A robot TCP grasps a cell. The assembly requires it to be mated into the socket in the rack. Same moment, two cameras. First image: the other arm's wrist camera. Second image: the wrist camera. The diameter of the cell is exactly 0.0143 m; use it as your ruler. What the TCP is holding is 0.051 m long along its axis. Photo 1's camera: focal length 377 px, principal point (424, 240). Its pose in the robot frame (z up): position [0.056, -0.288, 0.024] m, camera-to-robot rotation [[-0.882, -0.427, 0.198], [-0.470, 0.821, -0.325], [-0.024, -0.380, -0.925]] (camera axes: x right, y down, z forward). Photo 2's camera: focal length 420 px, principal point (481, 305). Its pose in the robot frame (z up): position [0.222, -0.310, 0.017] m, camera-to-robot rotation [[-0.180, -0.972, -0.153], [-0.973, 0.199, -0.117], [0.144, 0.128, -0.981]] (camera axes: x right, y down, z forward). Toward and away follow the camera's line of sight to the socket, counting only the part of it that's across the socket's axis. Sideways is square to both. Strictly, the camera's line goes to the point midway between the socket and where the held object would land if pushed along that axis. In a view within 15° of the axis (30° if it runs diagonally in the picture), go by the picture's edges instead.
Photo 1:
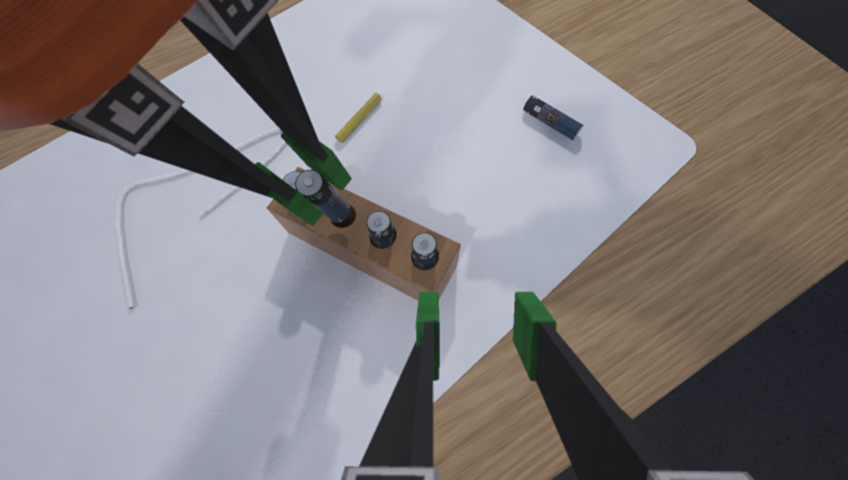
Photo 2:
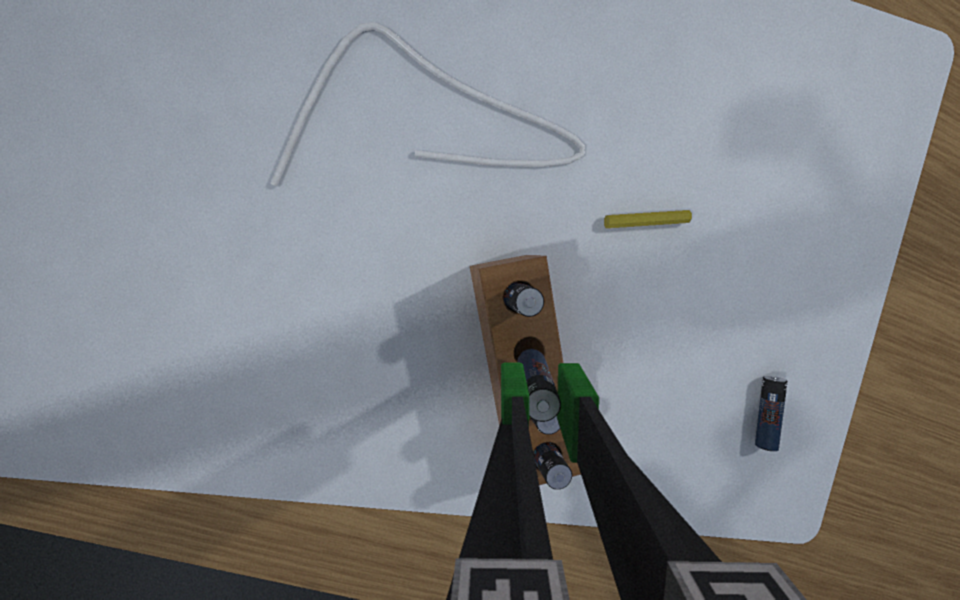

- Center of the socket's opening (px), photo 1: (342, 215)

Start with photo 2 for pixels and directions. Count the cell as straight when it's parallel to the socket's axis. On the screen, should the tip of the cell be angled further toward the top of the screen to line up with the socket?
No

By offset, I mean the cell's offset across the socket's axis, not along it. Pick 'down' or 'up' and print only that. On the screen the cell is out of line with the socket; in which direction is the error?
down
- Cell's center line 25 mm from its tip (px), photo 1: (325, 198)
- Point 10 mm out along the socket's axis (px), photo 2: (534, 357)

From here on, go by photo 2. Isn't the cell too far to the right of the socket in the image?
No

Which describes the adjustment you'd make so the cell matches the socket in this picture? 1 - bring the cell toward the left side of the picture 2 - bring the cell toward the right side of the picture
2
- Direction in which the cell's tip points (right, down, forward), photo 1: [0.07, 0.21, 0.98]
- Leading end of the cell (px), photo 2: (531, 362)
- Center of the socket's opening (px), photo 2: (529, 352)
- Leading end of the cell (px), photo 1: (338, 211)
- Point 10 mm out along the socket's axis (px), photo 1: (339, 208)

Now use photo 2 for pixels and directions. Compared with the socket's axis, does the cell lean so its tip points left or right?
Right
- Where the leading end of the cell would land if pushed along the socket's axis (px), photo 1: (343, 219)
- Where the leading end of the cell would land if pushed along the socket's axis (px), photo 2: (525, 356)

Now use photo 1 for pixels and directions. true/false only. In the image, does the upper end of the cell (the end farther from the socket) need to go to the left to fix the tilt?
false

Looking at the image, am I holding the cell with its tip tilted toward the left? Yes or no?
No
